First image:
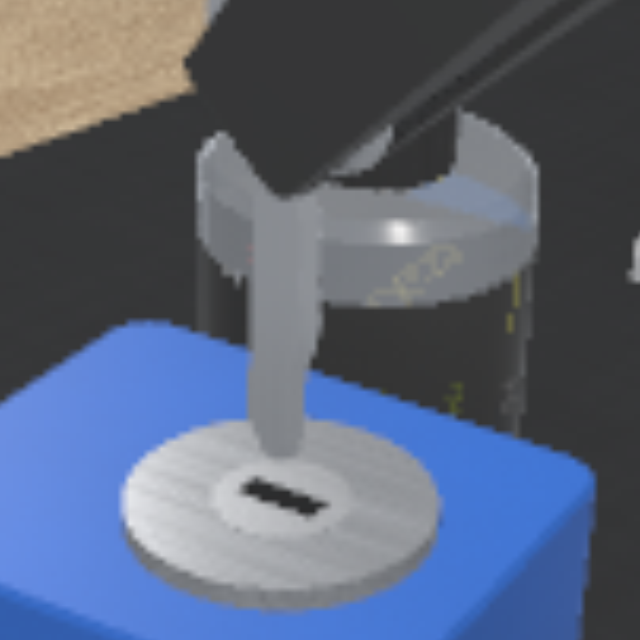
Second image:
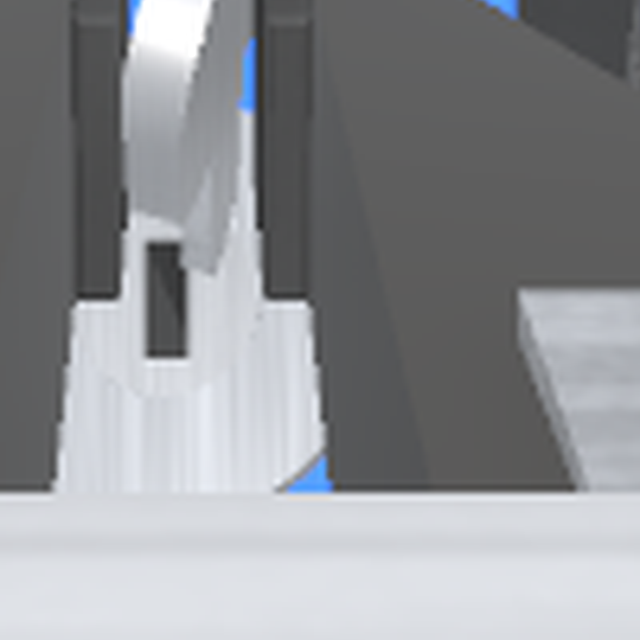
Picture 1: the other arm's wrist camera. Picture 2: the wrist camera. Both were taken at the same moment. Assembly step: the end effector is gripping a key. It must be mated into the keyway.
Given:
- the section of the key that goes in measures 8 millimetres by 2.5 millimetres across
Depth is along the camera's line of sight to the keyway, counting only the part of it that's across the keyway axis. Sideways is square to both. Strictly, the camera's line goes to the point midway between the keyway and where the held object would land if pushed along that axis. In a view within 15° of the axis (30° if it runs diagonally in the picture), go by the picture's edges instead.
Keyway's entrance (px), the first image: [282, 497]
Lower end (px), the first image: [281, 454]
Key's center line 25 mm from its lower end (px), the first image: [292, 218]
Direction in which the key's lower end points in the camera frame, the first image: [-0.11, 0.89, 0.45]
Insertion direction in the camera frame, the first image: [-0.09, 0.83, 0.56]
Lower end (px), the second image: [204, 256]
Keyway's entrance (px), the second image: [166, 299]
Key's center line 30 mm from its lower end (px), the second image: [207, 87]
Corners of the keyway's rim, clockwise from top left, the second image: [144, 241], [187, 239], [187, 358], [143, 360]
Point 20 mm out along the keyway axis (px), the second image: [126, 211]
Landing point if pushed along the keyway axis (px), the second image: [208, 268]
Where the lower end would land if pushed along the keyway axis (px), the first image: [281, 476]
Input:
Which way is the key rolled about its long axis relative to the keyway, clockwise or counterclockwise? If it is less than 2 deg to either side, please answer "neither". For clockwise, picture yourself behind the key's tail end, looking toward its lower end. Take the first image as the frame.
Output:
Clockwise
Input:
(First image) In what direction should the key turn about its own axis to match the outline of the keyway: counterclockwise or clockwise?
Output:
Counterclockwise
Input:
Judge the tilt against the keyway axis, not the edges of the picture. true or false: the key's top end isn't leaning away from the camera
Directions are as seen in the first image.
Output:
false
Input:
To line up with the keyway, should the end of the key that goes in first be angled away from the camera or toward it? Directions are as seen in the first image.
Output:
away
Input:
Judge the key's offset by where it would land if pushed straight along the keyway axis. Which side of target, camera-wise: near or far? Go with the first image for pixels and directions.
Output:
Far.
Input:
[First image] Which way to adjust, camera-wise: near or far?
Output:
Near.
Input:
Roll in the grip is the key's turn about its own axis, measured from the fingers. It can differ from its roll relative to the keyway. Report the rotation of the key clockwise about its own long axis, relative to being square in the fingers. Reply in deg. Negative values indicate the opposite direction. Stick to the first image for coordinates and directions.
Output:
+17.2
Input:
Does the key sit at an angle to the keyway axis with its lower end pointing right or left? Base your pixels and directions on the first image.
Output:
Left
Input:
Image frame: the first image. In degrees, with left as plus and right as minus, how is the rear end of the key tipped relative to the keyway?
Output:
-1.8°
